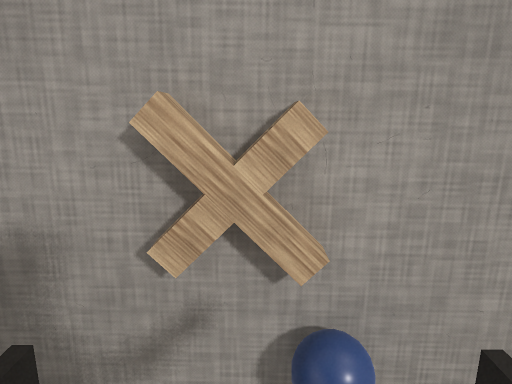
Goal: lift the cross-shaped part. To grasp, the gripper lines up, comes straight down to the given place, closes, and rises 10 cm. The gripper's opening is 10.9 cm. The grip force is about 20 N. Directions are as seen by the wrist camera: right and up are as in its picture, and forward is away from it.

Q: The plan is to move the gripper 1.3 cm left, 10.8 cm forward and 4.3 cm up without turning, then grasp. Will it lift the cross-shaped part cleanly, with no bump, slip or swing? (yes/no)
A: yes

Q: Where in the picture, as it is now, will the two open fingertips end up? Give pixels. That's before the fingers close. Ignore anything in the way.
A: [136, 194] and [328, 195]

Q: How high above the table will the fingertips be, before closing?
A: 1.5 cm

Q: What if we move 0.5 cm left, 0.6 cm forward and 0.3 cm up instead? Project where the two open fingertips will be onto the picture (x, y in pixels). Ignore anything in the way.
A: [34, 346] and [438, 350]

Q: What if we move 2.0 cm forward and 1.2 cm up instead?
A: [80, 297] and [432, 301]

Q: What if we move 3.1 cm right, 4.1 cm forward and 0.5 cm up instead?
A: [192, 298] and [486, 301]
